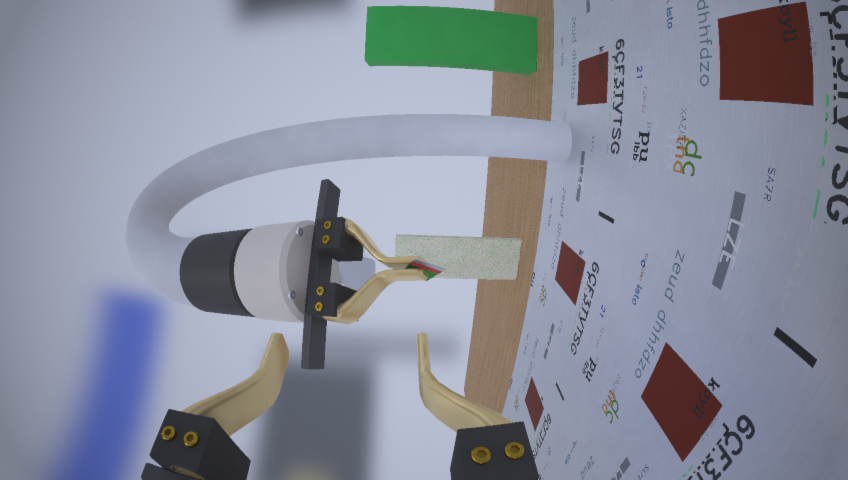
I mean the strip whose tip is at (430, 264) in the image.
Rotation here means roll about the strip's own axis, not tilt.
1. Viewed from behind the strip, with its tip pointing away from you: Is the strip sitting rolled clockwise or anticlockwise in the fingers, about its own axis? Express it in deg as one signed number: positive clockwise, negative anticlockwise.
-14

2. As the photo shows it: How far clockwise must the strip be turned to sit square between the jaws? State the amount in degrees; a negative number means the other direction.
-14
